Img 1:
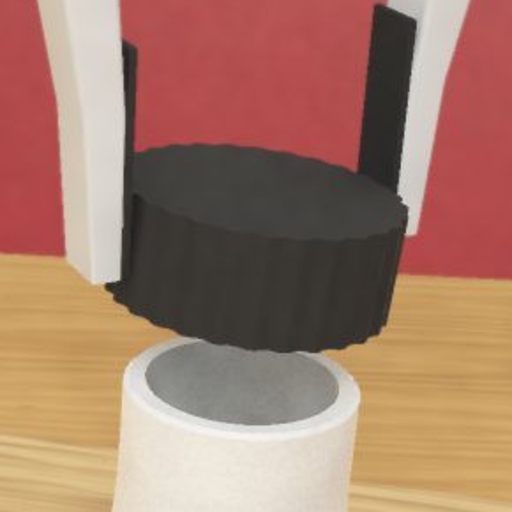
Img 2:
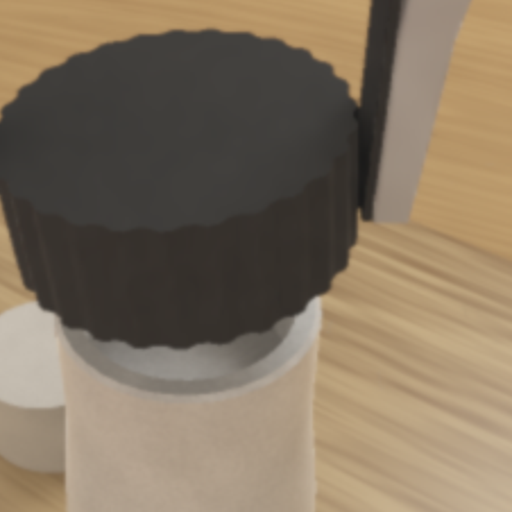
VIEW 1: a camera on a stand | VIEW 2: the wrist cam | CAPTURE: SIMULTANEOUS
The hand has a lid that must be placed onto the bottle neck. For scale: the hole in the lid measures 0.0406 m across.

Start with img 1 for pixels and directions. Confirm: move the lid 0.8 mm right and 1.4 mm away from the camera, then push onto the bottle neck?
No. That move goes the wrong way. Tilt the lid's rear end 4.0° left and 2.3° towards the camera, pivoting on its bottom. Shift the lid 0.8 mm right and 1.4 mm towards the camera. Then guide it straight on.
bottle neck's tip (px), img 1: (242, 380)
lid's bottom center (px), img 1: (245, 295)
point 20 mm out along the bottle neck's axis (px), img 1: (252, 267)
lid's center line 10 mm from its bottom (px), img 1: (254, 236)
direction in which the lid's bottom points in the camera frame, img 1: [-0.12, 0.89, 0.45]
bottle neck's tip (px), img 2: (187, 299)
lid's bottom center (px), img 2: (185, 227)
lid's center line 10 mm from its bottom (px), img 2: (177, 167)
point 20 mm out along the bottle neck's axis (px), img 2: (184, 188)
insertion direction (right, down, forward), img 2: [0.02, 0.75, 0.66]
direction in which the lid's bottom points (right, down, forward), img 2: [0.10, 0.75, 0.65]
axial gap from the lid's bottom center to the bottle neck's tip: 14.6 mm
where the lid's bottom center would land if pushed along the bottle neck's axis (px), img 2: (186, 307)
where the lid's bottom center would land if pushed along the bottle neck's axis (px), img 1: (237, 376)

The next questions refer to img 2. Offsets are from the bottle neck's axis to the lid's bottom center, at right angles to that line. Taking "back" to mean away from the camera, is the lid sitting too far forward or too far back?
too far forward

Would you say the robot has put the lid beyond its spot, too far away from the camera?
No
